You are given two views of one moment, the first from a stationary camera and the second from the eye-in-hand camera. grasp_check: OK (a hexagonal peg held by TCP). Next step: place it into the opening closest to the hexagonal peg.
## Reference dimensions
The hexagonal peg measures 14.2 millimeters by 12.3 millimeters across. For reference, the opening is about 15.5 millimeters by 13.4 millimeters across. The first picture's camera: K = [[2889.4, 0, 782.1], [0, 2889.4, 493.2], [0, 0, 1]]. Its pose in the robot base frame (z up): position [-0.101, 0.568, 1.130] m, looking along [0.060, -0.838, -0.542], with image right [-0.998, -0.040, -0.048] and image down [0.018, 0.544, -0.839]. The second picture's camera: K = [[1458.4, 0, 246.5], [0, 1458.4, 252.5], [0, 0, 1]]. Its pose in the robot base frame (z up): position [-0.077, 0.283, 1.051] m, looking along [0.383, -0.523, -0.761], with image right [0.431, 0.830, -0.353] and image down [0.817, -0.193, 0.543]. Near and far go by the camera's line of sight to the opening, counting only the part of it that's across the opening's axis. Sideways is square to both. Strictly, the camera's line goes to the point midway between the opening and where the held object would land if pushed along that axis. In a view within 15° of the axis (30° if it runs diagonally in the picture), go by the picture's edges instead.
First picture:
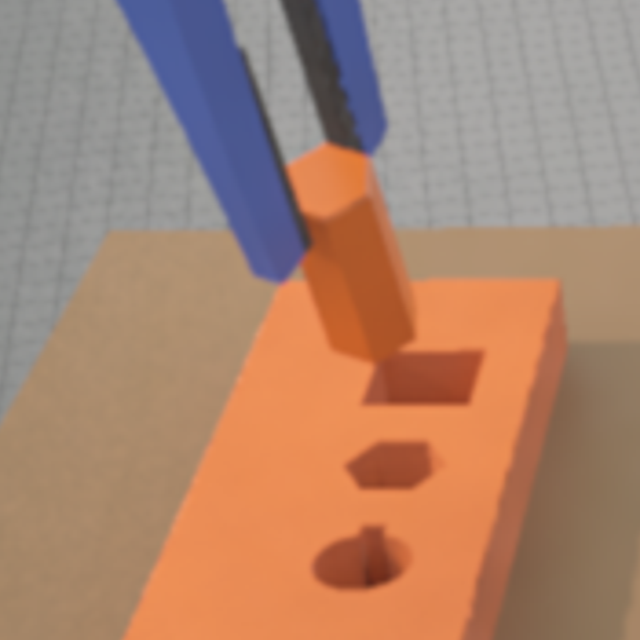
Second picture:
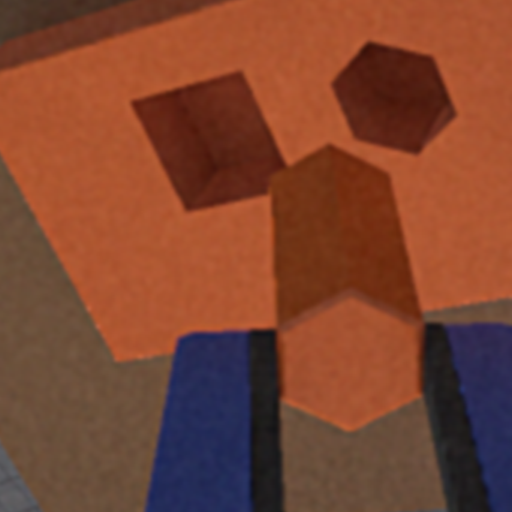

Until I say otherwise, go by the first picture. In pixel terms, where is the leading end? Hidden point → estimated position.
(374, 328)

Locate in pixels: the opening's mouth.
(394, 465)

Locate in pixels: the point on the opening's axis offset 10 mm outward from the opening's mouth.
(386, 407)

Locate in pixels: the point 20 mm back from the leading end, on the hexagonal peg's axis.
(344, 238)

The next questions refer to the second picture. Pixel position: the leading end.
(329, 203)

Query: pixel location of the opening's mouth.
(393, 99)

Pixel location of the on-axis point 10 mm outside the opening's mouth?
(368, 141)

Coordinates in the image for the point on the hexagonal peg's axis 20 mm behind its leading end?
(341, 295)

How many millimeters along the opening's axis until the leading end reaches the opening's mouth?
23.0 mm

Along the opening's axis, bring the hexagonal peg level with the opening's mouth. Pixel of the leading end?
(390, 101)

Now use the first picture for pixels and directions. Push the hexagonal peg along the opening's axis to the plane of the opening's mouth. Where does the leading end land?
(393, 464)

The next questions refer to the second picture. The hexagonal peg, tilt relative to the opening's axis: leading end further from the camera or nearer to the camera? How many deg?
17° further

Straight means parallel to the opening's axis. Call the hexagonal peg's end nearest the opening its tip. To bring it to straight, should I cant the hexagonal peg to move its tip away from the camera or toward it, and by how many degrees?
Tip toward the camera, 17°

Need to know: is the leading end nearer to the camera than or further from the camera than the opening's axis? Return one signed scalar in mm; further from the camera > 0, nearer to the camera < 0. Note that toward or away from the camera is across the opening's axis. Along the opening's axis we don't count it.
0.4

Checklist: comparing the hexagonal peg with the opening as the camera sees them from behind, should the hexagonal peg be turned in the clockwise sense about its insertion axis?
No

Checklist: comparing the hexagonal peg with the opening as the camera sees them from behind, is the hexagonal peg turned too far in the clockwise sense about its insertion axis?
Yes
